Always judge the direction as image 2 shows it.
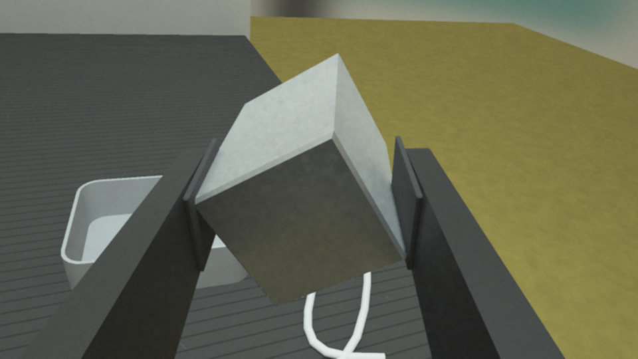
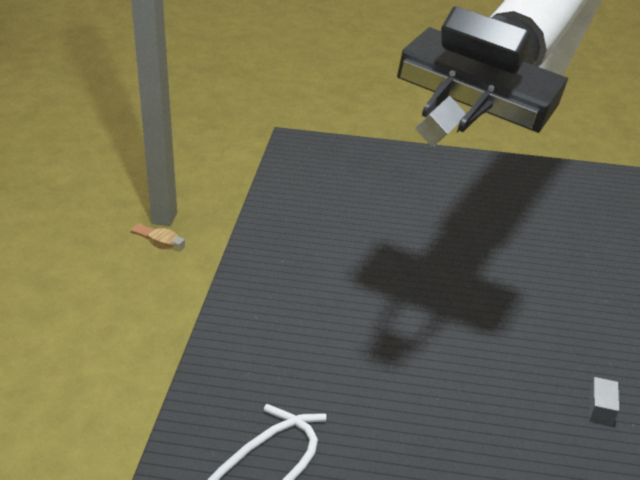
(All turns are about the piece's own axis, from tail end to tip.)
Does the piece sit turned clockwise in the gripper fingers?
yes
